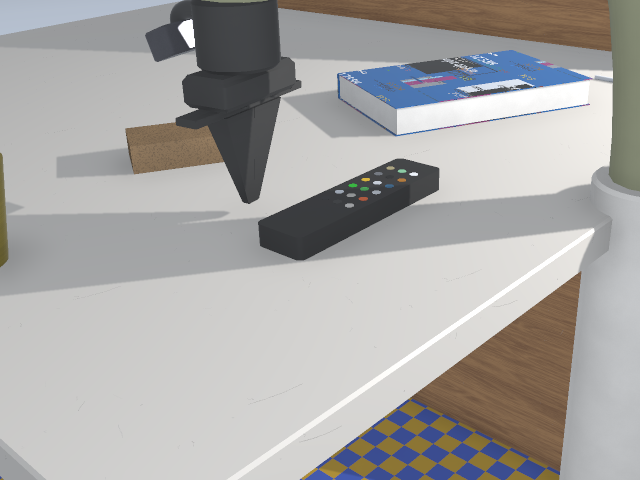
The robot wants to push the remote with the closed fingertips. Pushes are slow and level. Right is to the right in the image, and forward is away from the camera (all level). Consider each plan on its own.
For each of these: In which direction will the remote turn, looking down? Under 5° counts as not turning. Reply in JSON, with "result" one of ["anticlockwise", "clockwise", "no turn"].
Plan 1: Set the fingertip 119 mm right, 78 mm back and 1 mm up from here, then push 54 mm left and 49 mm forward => {"result": "clockwise"}
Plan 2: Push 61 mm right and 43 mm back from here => {"result": "anticlockwise"}
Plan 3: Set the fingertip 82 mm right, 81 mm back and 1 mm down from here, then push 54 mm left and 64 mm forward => {"result": "clockwise"}
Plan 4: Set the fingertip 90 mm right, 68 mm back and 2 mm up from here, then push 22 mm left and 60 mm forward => {"result": "clockwise"}
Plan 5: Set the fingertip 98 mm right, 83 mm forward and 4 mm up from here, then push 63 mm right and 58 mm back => {"result": "clockwise"}
